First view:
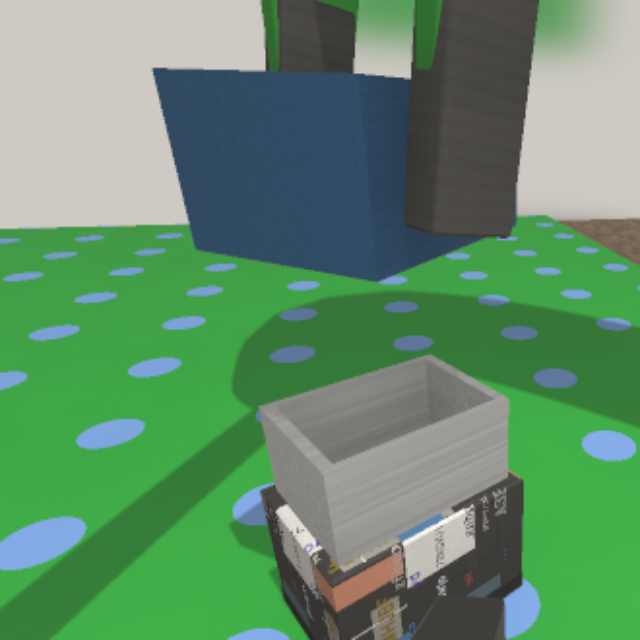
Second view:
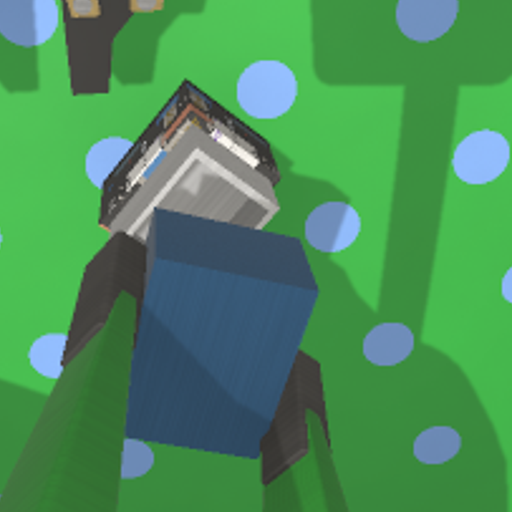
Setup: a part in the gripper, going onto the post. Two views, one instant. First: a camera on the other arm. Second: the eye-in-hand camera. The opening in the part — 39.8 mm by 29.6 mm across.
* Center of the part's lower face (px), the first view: (377, 237)
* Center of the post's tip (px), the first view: (387, 402)
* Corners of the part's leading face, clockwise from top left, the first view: (195, 250), (377, 209), (516, 226), (377, 283)
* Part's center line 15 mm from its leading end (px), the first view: (369, 146)
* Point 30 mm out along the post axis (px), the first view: (372, 250)
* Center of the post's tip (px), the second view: (193, 231)
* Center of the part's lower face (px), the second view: (202, 305)
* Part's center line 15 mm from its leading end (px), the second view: (207, 339)
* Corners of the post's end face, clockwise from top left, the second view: (196, 147), (279, 208), (190, 308), (107, 255)
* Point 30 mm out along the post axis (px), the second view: (200, 287)
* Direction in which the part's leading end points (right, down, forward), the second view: [-0.07, -0.43, 0.90]
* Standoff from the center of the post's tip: 31.5 mm
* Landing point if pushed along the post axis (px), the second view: (195, 245)
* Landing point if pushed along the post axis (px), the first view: (392, 392)
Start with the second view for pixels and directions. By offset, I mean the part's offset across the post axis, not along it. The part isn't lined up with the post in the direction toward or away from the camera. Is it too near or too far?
Too far
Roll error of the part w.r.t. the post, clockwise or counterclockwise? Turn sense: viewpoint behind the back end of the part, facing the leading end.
Counterclockwise
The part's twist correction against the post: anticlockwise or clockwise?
The twist correction is clockwise.
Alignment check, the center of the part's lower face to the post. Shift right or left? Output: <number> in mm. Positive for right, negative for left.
-0.2
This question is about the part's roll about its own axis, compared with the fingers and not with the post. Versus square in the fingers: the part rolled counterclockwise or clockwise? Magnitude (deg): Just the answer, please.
Counterclockwise, 24°
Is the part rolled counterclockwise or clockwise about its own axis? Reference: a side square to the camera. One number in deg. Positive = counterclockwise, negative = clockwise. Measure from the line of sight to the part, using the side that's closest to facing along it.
-21
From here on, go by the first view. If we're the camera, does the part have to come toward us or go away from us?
toward us
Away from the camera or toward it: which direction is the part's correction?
Toward the camera.
